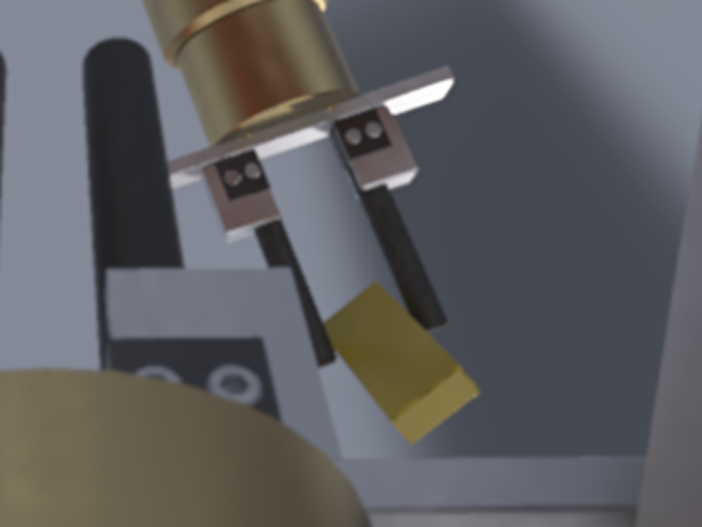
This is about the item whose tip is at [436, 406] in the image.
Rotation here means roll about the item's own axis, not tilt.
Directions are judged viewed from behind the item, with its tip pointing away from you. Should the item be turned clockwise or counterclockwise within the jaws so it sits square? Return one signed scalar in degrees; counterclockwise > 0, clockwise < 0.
22
